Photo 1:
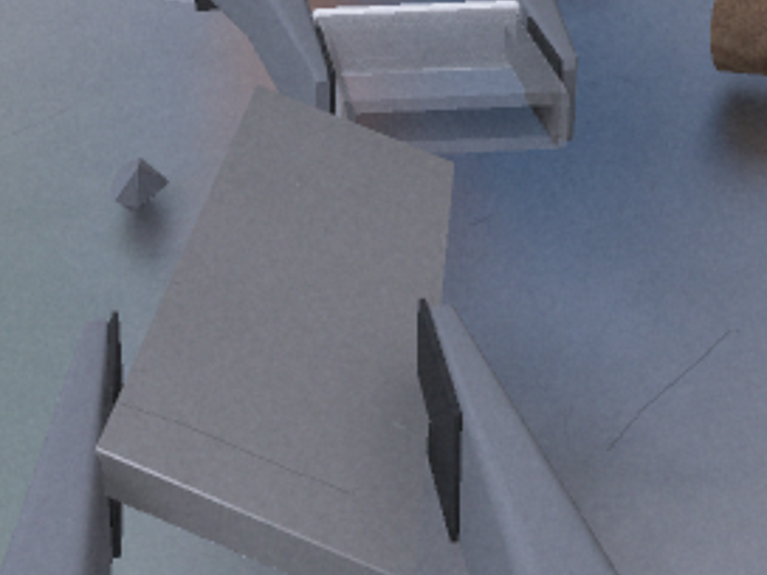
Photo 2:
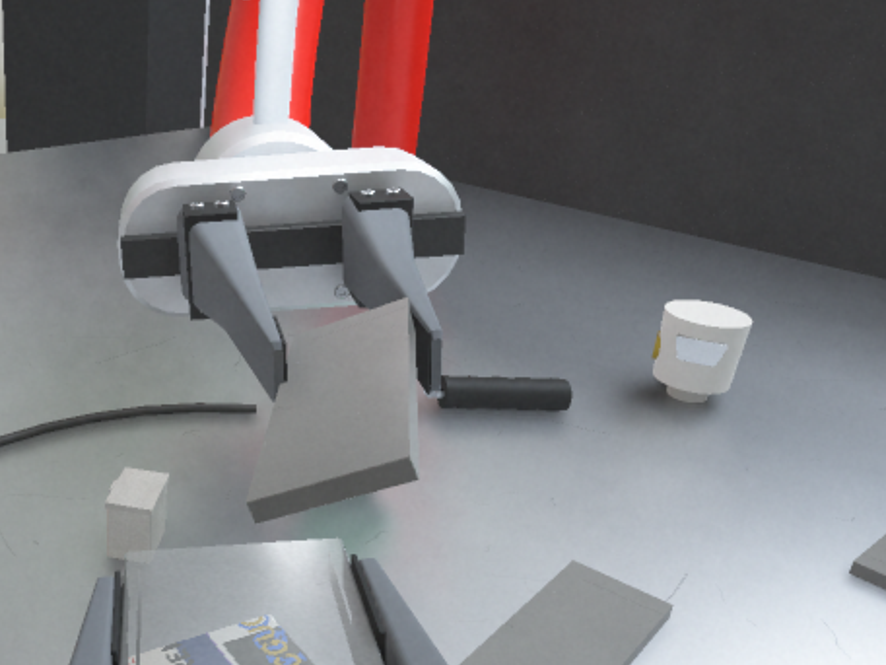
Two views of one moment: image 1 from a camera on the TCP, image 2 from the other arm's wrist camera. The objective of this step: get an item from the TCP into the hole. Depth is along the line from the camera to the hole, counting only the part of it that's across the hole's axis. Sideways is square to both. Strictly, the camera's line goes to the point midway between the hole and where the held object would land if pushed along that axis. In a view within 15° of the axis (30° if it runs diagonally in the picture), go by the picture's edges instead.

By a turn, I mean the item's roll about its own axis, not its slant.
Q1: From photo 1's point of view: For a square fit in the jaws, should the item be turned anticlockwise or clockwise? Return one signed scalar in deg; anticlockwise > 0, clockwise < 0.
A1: 21
